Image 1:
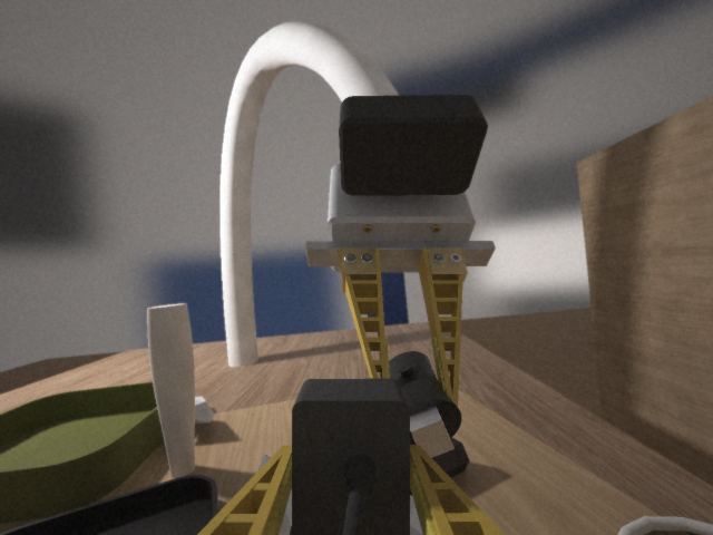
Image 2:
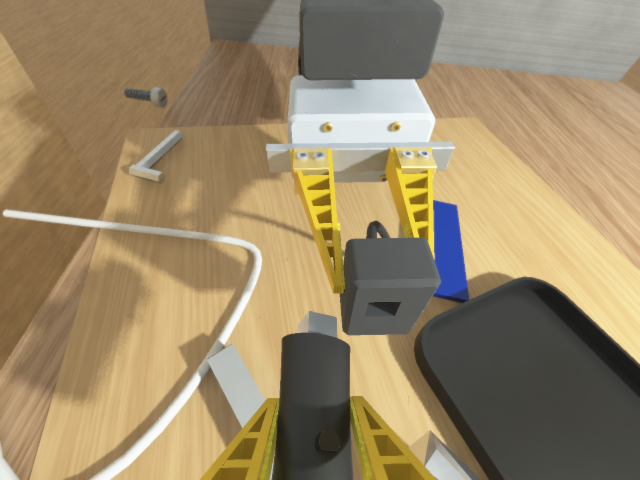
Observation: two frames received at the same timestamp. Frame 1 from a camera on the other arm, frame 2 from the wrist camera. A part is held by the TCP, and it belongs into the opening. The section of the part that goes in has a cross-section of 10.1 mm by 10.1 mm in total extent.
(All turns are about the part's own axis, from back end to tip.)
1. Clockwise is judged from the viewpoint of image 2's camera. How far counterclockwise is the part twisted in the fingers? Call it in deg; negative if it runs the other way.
-24
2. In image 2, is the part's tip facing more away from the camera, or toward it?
Away
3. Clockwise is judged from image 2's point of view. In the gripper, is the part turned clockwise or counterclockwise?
Clockwise
